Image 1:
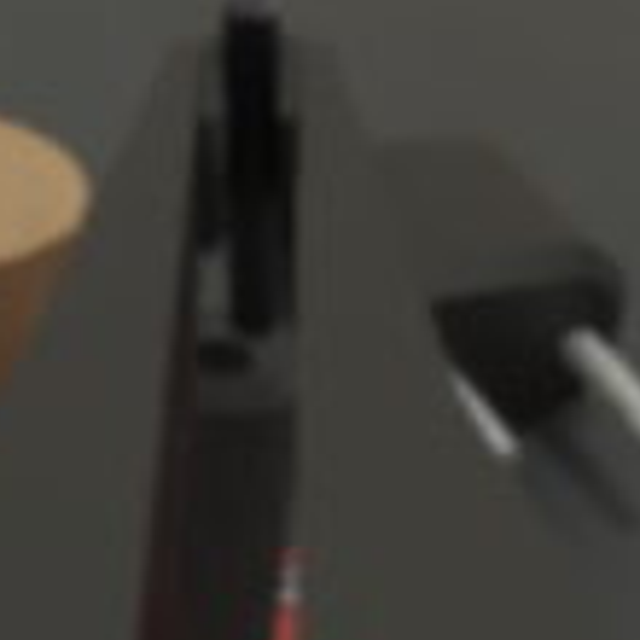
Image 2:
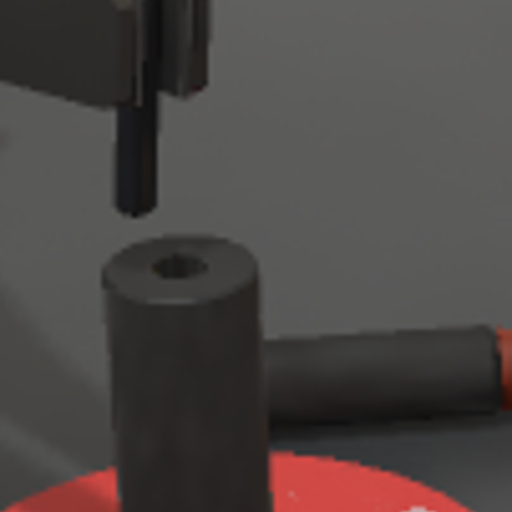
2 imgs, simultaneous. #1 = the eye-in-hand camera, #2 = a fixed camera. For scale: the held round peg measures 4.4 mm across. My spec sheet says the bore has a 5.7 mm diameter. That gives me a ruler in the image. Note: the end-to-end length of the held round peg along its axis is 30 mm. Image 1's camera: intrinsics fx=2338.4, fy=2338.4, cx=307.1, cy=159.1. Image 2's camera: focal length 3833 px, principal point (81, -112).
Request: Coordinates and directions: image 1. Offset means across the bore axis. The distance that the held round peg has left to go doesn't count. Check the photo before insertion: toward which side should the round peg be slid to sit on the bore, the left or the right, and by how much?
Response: The left, 2.5 mm
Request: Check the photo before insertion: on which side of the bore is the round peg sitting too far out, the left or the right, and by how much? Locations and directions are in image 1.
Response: The right, 2.5 mm
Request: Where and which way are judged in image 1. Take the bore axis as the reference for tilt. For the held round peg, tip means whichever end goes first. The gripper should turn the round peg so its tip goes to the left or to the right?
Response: So the tip goes to the left.
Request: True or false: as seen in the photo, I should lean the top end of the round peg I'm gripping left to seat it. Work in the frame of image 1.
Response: False
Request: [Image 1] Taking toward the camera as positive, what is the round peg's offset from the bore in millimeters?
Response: 4.1 mm
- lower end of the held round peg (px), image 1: (254, 330)
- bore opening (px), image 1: (220, 354)
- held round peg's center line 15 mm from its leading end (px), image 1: (252, 168)
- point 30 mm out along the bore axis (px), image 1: (259, 32)
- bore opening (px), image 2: (180, 266)
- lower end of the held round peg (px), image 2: (134, 212)
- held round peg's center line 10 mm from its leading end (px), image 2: (137, 119)
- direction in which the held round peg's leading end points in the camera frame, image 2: [-0.03, 0.96, 0.26]
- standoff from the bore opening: 5.4 mm
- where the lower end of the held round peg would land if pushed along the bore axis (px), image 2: (137, 260)
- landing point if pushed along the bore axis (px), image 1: (247, 385)
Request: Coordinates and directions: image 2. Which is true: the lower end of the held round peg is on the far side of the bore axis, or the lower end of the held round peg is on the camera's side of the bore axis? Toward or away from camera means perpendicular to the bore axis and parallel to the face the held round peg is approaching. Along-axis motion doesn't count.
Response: far side
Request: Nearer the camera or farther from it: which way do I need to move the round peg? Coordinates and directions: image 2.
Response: Nearer the camera.
